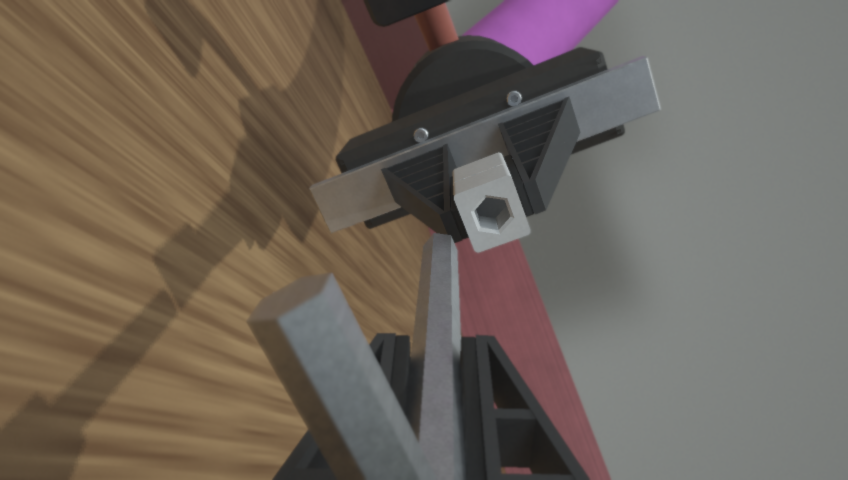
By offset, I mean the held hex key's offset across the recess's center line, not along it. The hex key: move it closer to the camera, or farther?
Closer
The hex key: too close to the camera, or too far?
Too far
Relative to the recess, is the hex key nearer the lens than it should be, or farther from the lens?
Farther
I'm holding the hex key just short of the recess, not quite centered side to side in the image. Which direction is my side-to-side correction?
Rightward.
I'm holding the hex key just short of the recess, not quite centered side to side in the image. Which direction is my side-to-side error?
Leftward.
